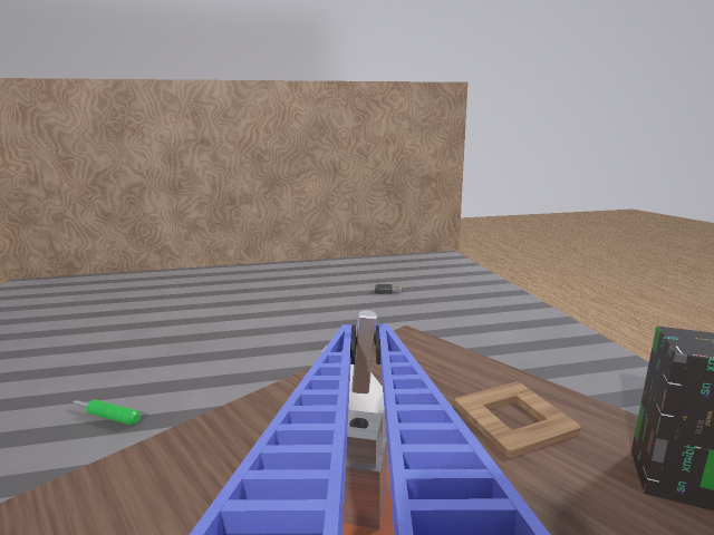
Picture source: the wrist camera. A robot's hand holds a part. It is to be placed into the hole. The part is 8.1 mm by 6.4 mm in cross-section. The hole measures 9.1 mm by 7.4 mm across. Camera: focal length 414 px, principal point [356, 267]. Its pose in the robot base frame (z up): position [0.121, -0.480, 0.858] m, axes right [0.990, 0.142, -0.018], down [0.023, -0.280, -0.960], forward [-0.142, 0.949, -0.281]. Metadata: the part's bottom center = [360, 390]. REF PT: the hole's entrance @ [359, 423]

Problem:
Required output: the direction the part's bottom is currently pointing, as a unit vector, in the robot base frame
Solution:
[-0.11, 0.09, -0.99]
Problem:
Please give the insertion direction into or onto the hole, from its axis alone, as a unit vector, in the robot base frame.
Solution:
[0.00, 0.00, -1.00]
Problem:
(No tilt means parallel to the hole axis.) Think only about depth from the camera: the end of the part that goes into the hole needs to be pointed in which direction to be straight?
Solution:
Toward the camera
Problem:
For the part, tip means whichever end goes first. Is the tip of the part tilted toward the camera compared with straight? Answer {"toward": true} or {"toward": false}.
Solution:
{"toward": false}
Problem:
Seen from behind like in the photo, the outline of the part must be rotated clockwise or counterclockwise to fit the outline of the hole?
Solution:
clockwise
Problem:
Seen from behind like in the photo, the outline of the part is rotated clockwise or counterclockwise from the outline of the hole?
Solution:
counterclockwise
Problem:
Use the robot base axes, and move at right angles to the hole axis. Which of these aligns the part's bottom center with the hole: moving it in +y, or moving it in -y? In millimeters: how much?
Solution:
1 mm -y
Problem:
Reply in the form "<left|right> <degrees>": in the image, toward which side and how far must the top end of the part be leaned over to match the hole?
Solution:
left 5
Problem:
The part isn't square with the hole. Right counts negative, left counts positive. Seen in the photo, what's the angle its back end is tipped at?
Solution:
-5°
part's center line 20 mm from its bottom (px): [363, 354]
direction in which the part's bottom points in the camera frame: [-0.07, 0.92, 0.38]
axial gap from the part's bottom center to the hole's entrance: 17 mm
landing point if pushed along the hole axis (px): [360, 422]
